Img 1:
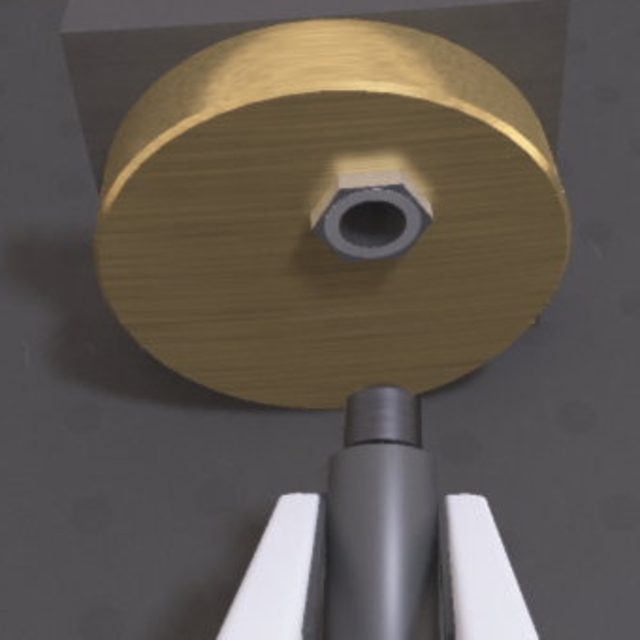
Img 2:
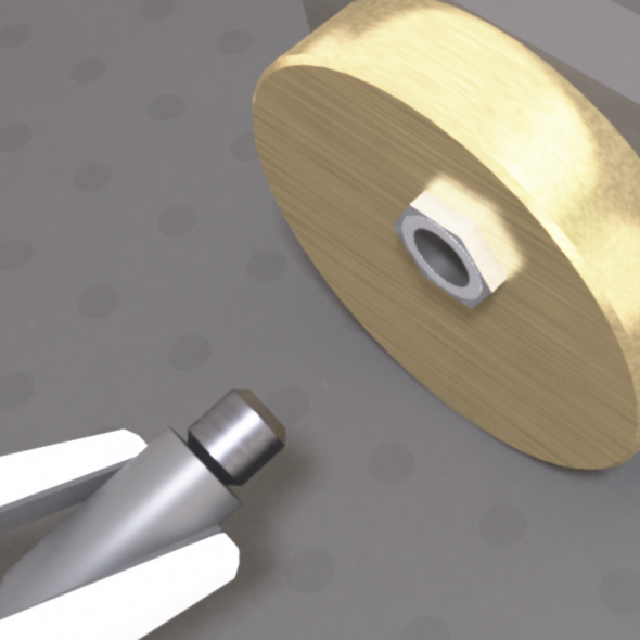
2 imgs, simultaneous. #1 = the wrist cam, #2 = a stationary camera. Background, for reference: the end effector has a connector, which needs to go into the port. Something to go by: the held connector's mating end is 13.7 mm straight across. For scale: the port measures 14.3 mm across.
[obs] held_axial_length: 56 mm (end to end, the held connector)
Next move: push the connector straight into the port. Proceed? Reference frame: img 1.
No. Tilt the connector's back end 7° right and 9° closer to the camera, pivoting on its tip. Move the connector 2.1 mm right and 1.0 mm closer to the camera. Then slide it straight in.
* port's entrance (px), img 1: (372, 224)
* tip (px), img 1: (383, 394)
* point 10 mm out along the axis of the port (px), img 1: (377, 259)
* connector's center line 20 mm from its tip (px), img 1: (382, 495)
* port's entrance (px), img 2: (441, 258)
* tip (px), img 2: (267, 409)
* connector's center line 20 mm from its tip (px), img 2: (179, 489)
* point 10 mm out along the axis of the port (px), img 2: (404, 291)
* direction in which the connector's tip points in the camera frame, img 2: [0.71, -0.67, 0.23]
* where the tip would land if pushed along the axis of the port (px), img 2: (434, 256)
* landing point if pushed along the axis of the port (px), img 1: (363, 228)
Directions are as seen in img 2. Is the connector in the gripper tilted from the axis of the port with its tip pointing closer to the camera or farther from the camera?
closer
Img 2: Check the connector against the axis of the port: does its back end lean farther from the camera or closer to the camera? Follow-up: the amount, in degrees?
12° farther
